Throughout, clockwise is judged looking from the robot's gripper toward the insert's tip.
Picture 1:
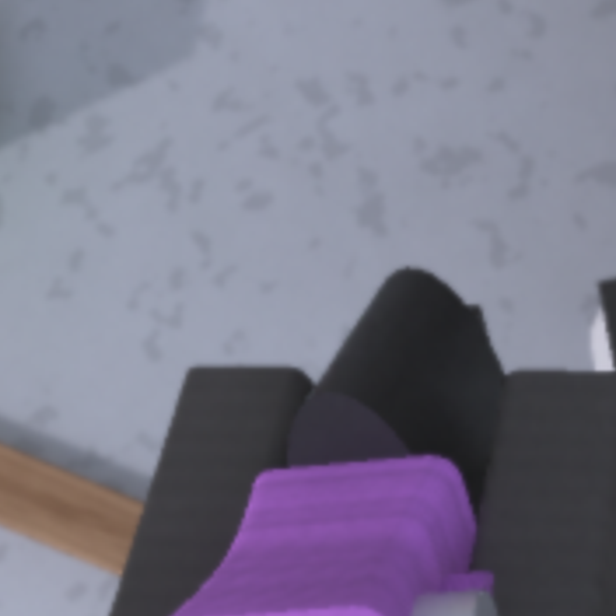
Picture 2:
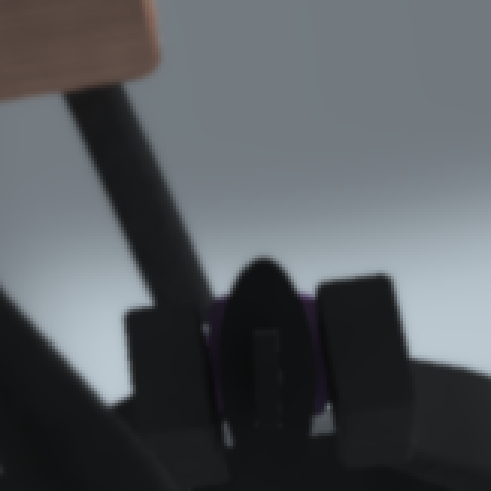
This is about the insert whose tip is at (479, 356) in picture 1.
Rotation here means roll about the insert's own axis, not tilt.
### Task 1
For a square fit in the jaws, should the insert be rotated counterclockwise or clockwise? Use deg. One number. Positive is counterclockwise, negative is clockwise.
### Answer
-7
